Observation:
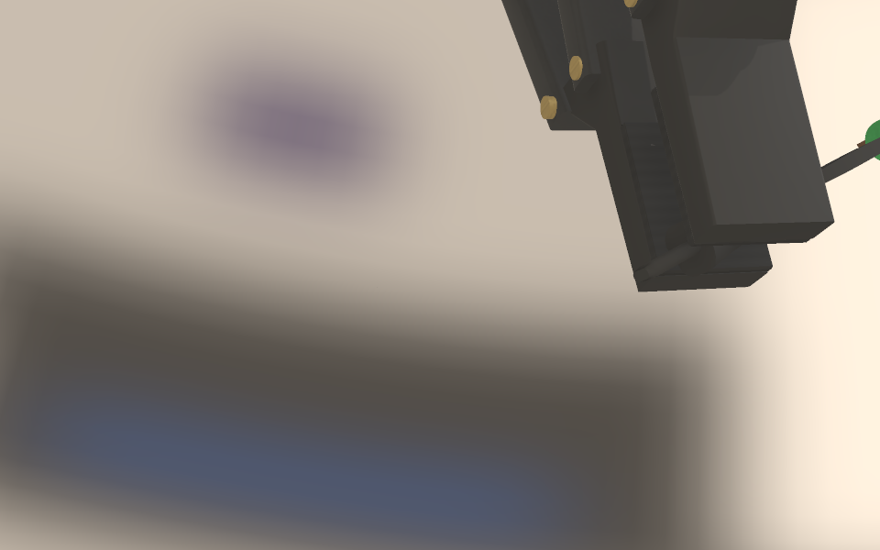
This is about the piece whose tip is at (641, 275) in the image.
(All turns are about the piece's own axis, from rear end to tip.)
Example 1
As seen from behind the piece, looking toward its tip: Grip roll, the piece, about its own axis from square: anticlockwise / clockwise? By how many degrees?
anticlockwise, 10°
